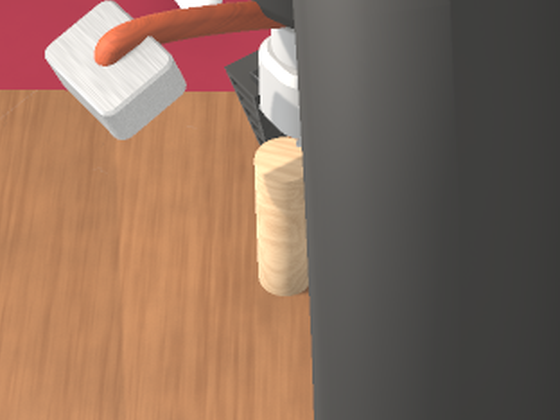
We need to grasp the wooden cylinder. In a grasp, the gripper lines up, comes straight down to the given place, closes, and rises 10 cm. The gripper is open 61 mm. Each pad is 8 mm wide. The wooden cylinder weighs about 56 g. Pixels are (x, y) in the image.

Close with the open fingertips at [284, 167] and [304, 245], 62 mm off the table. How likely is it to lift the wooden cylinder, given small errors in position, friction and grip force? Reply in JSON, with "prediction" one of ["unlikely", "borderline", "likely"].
{"prediction": "likely"}
